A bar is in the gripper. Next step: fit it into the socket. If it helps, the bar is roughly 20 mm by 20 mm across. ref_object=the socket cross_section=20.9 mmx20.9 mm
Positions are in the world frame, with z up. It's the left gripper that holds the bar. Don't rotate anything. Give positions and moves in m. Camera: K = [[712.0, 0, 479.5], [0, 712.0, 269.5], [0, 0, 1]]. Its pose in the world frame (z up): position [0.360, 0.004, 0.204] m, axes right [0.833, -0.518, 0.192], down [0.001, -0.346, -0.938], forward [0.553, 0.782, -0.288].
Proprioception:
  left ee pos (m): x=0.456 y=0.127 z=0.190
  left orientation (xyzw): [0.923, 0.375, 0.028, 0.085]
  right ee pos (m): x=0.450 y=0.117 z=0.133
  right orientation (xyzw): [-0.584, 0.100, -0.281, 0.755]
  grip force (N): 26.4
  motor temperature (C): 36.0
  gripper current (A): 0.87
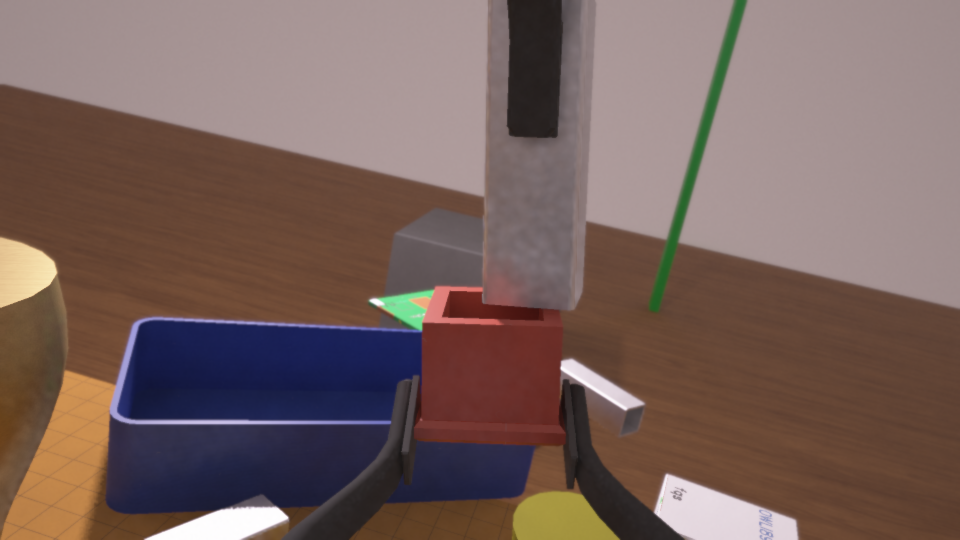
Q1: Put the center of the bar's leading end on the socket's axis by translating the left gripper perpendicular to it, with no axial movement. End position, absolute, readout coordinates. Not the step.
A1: x=0.445 y=0.127 z=0.189
